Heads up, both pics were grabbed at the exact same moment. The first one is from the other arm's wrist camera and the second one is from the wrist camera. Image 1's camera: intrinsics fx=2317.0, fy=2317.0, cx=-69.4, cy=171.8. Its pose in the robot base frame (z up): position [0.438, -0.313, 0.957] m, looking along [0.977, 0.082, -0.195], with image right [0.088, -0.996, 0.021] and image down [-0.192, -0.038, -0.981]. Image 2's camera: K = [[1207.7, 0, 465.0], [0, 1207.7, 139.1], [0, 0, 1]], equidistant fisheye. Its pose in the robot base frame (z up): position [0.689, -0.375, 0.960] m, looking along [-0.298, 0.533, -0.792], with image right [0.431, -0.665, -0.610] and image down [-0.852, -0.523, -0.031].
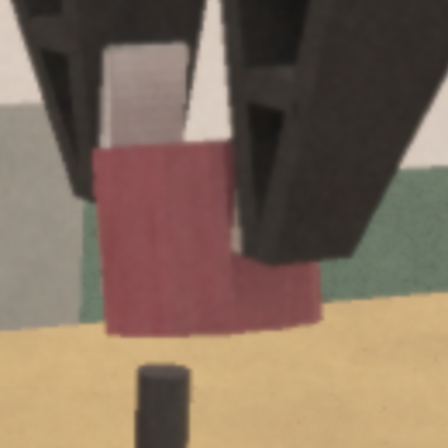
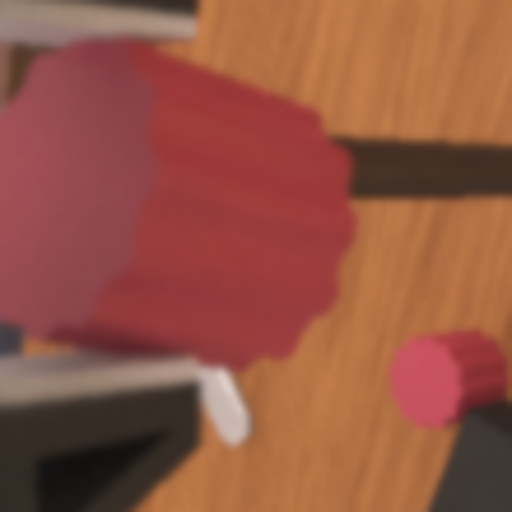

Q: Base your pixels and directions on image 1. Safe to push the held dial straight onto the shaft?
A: Not yet. Tilt the held dial's back end 7° to the right and 10° toward the viewer, pivoting on its leading end. Move the held dial 4.5 mm to the left and 2.9 mm away from the viewer. Then guide it straight on.
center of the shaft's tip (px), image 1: (164, 370)
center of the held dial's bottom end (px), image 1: (214, 326)
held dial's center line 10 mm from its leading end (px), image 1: (206, 220)
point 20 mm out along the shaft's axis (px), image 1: (172, 165)
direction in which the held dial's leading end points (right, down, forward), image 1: [0.07, 1.00, 0.01]
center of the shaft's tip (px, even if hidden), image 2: (286, 166)
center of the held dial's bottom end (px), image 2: (253, 233)
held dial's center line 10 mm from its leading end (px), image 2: (147, 205)
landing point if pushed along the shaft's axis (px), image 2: (305, 231)
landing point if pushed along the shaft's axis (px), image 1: (211, 381)
